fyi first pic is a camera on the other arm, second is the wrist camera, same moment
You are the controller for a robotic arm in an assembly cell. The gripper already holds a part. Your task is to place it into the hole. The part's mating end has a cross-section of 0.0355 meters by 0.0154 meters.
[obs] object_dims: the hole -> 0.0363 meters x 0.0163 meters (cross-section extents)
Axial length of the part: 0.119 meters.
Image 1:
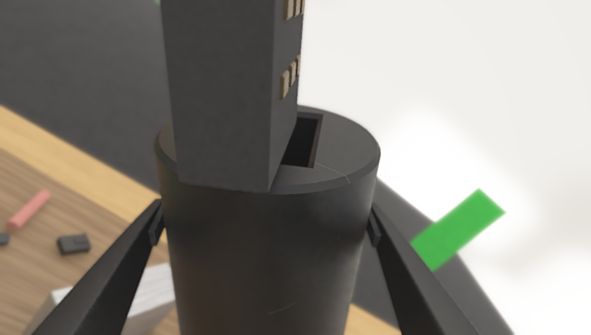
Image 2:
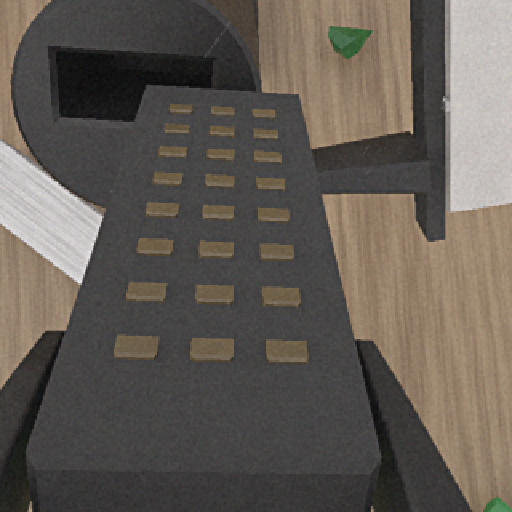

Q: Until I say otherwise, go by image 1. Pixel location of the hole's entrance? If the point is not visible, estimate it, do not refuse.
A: [284, 132]
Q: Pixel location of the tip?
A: [249, 150]
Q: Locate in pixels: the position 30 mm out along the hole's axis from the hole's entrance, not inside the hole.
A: [291, 11]
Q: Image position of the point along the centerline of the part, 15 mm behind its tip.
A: [250, 80]
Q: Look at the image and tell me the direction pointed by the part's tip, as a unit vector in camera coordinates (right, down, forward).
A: [-0.07, 0.89, 0.46]
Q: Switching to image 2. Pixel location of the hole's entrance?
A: [134, 91]
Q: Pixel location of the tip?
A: [222, 119]
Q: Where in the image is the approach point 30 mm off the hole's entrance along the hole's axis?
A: [117, 138]
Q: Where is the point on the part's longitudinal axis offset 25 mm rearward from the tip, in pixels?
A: [220, 160]
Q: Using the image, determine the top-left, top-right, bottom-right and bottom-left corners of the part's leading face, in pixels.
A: [152, 88], [293, 97], [288, 148], [152, 141]
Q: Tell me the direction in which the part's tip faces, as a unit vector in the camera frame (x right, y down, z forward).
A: [-0.07, -0.48, 0.87]
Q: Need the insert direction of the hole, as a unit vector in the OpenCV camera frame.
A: [-0.07, -0.48, 0.87]
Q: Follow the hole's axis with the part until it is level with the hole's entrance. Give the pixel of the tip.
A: [222, 114]
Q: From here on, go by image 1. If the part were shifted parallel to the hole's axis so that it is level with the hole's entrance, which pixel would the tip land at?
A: [249, 163]
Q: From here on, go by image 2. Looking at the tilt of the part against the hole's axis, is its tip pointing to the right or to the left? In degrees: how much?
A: 0°
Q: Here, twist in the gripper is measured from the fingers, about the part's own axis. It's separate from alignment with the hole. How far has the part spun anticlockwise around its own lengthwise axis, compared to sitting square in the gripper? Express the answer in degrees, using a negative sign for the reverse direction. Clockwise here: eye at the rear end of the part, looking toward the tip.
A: 0
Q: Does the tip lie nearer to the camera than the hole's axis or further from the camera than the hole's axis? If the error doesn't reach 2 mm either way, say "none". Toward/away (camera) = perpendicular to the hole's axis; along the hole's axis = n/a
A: none
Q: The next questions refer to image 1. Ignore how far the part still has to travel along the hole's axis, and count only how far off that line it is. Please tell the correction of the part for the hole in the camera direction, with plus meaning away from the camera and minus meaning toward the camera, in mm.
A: +19.8 mm
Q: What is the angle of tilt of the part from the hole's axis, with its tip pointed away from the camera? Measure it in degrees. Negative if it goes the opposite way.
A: 0
